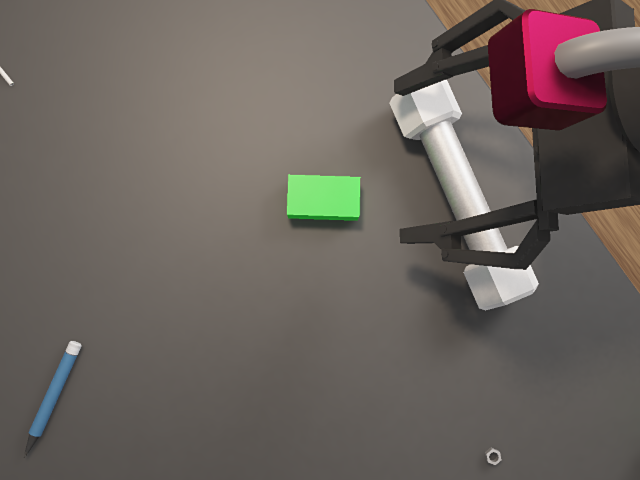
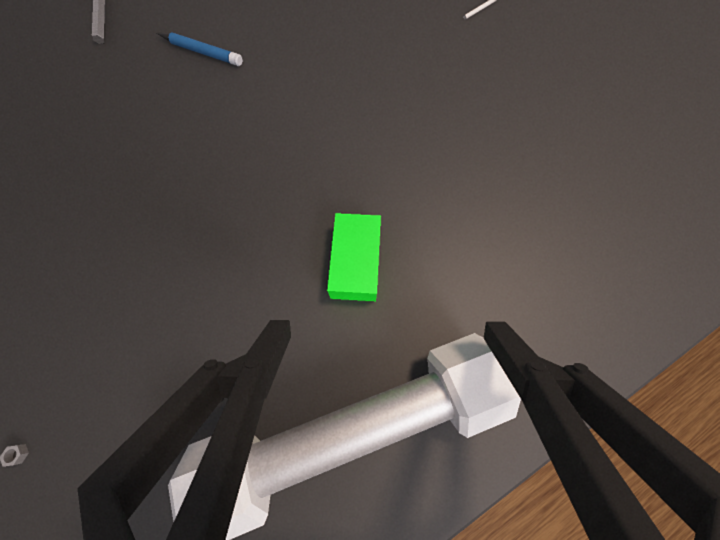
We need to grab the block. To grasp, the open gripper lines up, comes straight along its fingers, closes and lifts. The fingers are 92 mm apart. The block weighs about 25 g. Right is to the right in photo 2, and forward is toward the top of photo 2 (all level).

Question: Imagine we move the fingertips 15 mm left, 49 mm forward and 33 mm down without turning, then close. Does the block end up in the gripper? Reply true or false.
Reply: true

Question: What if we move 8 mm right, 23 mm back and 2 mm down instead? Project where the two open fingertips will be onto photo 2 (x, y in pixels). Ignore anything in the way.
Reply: (305, 380) and (508, 382)

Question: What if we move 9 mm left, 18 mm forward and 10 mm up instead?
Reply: (268, 287) and (466, 288)

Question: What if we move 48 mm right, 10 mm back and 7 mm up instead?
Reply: (393, 348) and (602, 350)

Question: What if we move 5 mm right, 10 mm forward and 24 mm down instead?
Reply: (310, 318) and (477, 319)

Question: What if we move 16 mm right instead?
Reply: (323, 328) and (517, 330)

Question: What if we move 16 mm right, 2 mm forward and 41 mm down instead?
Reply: (331, 336) and (486, 337)

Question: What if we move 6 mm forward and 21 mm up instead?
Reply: (281, 306) and (499, 307)
